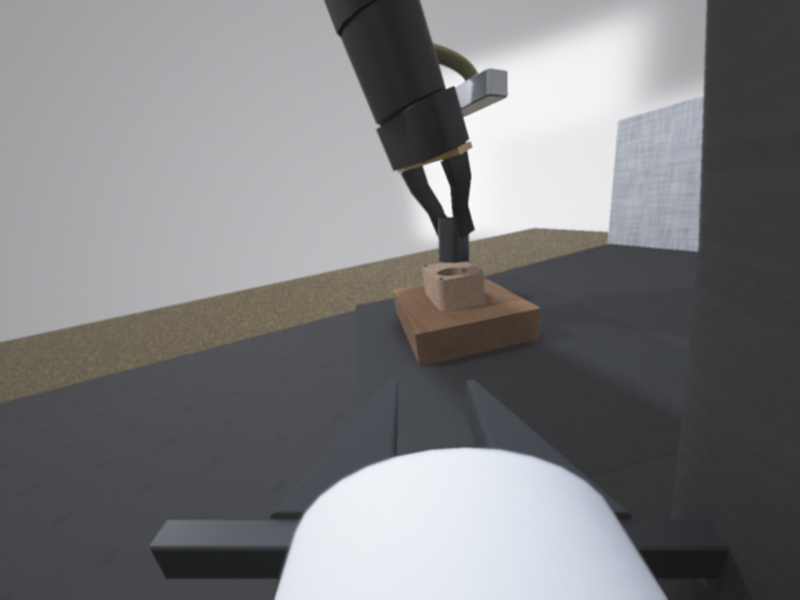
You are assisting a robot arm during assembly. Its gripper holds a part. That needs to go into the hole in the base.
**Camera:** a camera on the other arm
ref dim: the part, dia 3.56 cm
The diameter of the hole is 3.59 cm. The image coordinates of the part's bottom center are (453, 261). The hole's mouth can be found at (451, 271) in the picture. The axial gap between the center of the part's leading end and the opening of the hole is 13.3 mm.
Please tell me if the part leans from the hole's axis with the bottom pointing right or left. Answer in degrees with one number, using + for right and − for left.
-5
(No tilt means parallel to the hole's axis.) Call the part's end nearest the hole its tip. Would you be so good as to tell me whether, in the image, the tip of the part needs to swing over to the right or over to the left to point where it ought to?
It needs to swing 5° over to the right.
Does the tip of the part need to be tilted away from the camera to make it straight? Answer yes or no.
yes
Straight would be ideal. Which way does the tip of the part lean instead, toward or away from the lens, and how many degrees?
Toward the lens, 8°
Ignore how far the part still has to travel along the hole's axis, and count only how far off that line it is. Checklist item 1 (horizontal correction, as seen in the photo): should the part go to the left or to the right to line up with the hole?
Left
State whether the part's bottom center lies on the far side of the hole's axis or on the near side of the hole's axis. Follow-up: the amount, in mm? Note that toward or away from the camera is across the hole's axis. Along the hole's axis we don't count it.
Unclear from this view: somewhere between 12.0 mm to the near side and 7.0 mm to the far side. A closer look or another angle would help.
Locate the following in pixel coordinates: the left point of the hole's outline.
(436, 273)
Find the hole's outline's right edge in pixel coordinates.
(467, 269)
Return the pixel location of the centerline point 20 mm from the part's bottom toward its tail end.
(453, 243)
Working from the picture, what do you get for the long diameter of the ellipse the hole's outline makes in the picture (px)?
30 px
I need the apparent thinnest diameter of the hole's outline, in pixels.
8 px
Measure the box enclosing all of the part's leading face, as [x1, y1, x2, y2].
[438, 260, 469, 262]
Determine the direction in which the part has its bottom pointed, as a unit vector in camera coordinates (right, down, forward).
[0.04, 0.98, 0.20]
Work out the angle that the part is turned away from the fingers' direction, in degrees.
27°
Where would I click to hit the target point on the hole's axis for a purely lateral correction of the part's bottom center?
(450, 260)
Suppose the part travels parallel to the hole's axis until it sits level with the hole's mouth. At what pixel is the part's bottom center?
(454, 272)
